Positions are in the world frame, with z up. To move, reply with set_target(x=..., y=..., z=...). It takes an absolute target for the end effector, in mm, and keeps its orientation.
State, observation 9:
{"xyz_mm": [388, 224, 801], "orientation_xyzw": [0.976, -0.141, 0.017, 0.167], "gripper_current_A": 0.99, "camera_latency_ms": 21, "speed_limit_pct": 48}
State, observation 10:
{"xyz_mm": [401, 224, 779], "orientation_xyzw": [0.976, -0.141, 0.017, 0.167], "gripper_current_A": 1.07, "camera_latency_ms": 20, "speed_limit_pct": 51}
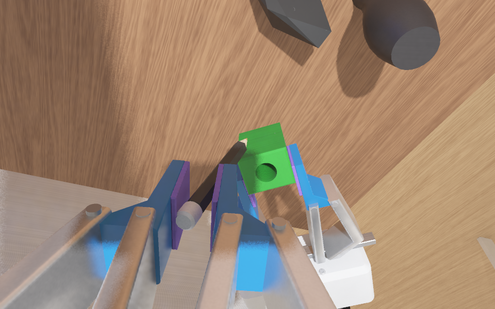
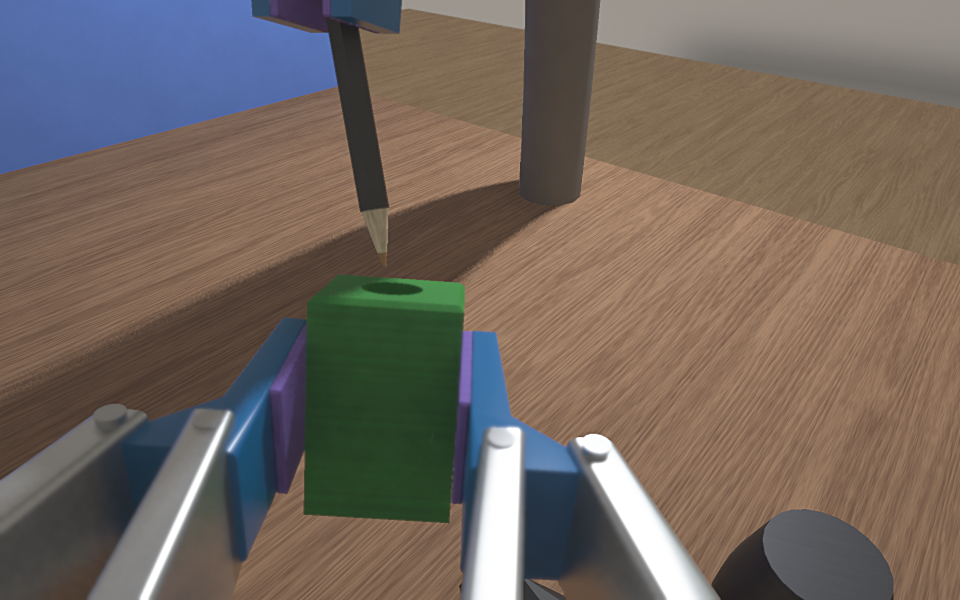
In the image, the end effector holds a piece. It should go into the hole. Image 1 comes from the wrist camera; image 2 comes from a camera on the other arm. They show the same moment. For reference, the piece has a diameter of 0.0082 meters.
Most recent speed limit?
51%
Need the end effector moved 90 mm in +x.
set_target(x=491, y=224, z=779)
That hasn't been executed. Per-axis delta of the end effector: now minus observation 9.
[13, 0, -22]
